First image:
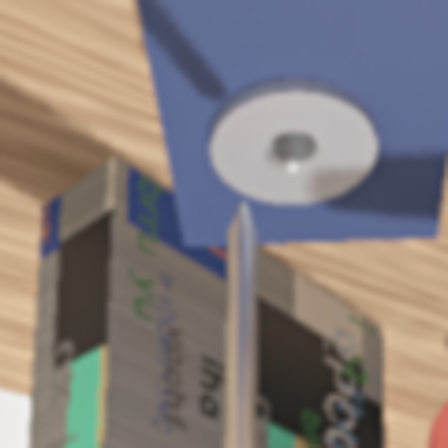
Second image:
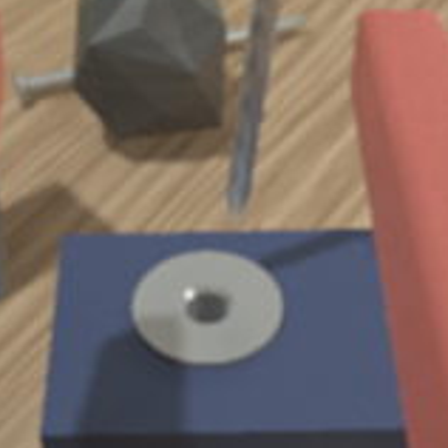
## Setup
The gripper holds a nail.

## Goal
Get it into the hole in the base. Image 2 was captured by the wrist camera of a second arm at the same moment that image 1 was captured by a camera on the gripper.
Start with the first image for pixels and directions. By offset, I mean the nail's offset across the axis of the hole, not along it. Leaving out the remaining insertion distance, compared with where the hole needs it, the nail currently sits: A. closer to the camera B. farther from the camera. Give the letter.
A

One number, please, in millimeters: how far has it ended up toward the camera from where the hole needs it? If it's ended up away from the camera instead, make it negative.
+3 mm

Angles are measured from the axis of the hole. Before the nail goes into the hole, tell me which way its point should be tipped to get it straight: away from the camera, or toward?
Toward

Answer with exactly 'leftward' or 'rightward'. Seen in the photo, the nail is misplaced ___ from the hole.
leftward

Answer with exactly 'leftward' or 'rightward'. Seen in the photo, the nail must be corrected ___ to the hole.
rightward

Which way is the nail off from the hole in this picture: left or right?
left
